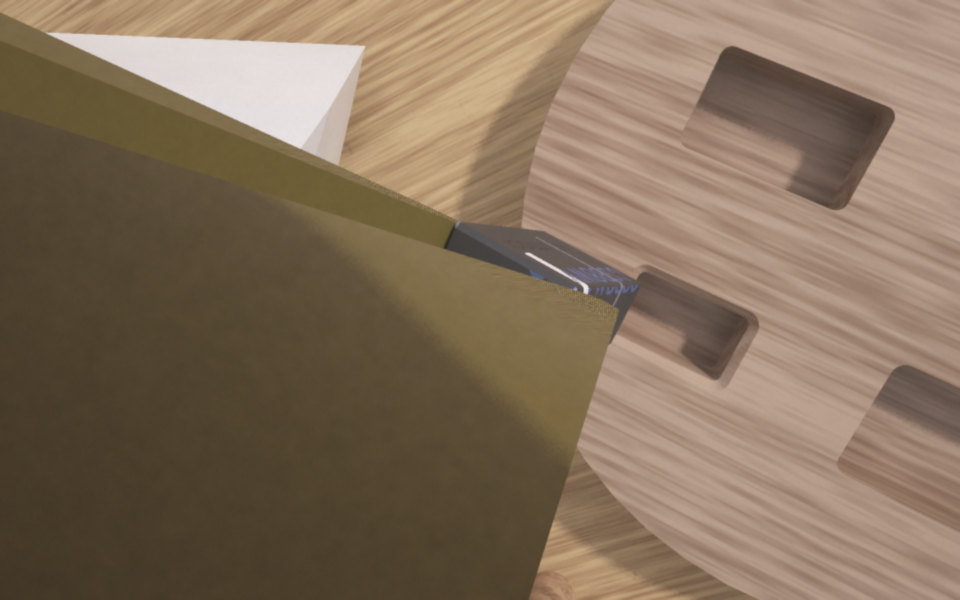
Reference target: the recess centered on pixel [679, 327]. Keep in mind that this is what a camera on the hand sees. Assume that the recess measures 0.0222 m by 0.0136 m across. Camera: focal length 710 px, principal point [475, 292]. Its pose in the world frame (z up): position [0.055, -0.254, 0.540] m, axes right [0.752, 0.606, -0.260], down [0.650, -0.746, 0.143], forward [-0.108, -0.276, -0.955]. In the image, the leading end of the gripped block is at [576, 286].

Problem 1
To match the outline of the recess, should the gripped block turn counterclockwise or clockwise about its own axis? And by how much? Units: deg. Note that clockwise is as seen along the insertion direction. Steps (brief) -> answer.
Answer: Across its tip, its midline runs from [563, 312] to [589, 260]
Matched to the recess, that would run from [563, 312] to [588, 259]
So it's rolled about 1° clockwise
Answer: Counterclockwise, 1°
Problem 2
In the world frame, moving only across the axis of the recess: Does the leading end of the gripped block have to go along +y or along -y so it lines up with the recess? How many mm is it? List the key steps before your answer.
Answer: Move right ≈ 18.3 mm, along [0.78, 0.63, 0.00]
Move toward the bottom of the picture ≈ 8.8 mm, along [0.63, -0.78, 0.00]
y: 18.3 × 0.63 + 8.8 × -0.78 = 4.7 mm
Answer: +y, 4.7 mm
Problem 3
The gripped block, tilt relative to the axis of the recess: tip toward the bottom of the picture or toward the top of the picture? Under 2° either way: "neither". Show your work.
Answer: Tip at [576, 286]
10 mm back along its center line: [554, 287]
If it were straight, that would be at [568, 294]
The difference has a component of 5.9 px toward the top of the picture
At about 5.96 px/mm, that's 5.9 / 5.96 = 1.0 mm
Its back end leans asin(1.0 / 10) = 6° that way, so its tip points toward the bottom of the picture
Answer: Down
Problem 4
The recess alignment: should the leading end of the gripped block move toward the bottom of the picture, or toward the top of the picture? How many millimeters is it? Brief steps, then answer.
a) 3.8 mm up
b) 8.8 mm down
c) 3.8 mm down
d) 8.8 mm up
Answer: Tip at [576, 286], recess at [679, 327]
Gap along the axis ≈ 11.4 mm
Pushed straight in, it lands at [583, 278]
Its miss has a component of 45.2 px toward the top of the picture
Scale that way ≈ 5.15 px/mm
Offset = 45.2 / 5.15 = 8.8 mm
Answer: b
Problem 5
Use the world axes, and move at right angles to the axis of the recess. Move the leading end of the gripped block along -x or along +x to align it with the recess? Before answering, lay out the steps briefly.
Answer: Move right ≈ 18.3 mm, along [0.78, 0.63, 0.00]
Move toward the bottom of the picture ≈ 8.8 mm, along [0.63, -0.78, 0.00]
x: 18.3 × 0.78 + 8.8 × 0.63 = 19.8 mm
Answer: +x
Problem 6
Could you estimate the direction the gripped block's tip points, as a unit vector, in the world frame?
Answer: [0.25, 0.07, -0.97]
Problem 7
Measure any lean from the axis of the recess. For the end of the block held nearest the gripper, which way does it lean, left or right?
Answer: left
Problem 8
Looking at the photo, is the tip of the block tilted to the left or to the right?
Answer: To the right.
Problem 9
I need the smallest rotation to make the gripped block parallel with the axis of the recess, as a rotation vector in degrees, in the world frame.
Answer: [-4, 14, 0]
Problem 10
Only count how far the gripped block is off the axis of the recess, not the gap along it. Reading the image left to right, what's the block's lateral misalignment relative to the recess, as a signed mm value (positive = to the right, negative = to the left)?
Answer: -18.3 mm
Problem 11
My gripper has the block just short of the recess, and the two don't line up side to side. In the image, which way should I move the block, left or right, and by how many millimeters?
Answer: Right, 18.3 mm
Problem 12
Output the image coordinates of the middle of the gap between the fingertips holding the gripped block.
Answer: [528, 290]
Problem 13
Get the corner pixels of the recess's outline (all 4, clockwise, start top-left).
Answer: [641, 270], [752, 322], [717, 385], [610, 333]
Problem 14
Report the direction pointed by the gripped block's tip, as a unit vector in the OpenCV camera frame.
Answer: [0.48, -0.03, 0.88]
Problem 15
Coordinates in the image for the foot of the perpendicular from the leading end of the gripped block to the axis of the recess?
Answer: [680, 340]
